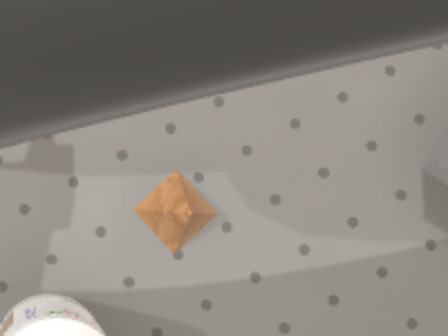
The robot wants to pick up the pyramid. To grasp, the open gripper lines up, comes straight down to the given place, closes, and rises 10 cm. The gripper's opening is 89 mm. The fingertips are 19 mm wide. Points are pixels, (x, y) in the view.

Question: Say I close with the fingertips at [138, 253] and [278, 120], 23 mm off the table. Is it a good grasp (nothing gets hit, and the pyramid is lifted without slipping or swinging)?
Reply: Yes.
